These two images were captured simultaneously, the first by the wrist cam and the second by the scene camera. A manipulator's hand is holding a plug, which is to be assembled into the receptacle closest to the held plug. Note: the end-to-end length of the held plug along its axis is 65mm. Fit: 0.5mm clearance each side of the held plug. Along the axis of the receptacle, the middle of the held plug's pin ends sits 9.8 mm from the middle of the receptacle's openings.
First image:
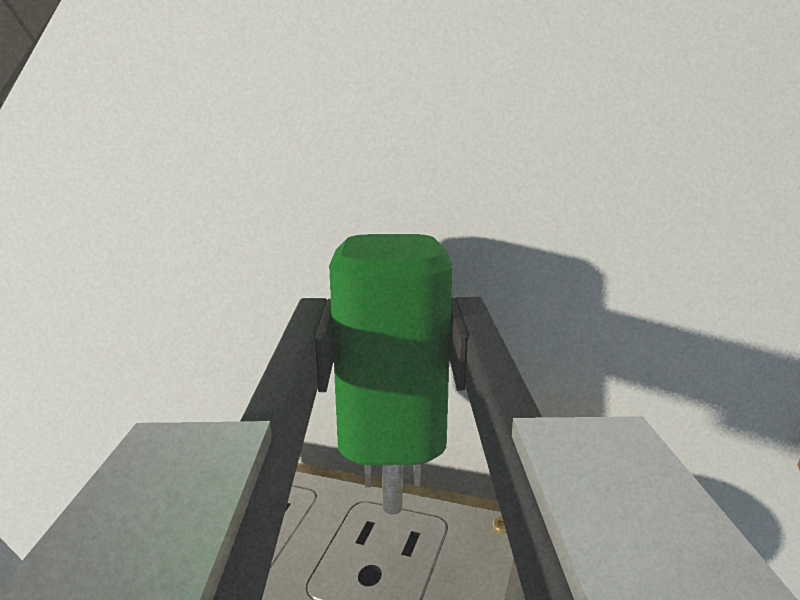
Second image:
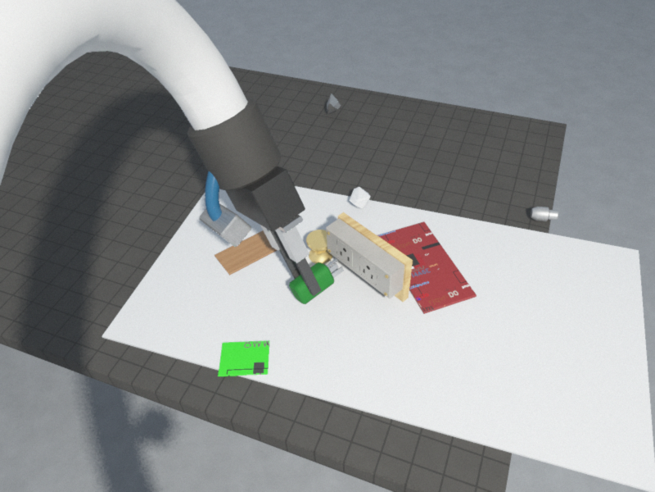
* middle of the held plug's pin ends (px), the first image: [392, 493]
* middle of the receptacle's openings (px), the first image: [379, 554]
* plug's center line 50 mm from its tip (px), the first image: [391, 308]
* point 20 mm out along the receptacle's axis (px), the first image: [366, 494]
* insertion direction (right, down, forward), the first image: [0.13, 0.90, 0.42]
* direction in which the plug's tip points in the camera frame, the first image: [0.00, 0.94, 0.33]
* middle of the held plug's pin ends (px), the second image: [338, 263]
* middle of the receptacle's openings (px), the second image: [344, 253]
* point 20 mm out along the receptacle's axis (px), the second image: [332, 262]
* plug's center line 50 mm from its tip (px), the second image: [305, 287]
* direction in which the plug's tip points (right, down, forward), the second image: [0.78, -0.55, 0.30]
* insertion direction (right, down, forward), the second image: [0.74, -0.51, 0.45]
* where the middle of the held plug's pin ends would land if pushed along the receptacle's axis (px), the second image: [344, 259]
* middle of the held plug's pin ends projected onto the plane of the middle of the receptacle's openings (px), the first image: [397, 521]
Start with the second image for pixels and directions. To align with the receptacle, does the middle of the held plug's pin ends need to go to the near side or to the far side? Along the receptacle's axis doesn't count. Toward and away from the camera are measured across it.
near side
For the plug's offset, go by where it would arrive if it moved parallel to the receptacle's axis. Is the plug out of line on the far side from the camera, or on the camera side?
On the far side from the camera, 9.2 mm.
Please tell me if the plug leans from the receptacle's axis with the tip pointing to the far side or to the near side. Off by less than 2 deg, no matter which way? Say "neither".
near side
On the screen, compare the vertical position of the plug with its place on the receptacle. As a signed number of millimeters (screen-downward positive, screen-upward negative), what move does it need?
-5.6 mm
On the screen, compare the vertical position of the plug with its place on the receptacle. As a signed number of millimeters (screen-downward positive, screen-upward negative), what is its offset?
+5.6 mm
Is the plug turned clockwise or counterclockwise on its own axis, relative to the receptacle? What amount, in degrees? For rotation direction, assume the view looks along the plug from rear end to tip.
counterclockwise, 23 deg
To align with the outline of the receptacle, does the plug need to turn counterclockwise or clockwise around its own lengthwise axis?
clockwise
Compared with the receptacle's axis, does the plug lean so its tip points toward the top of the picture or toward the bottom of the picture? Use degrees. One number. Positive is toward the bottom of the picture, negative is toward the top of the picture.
0
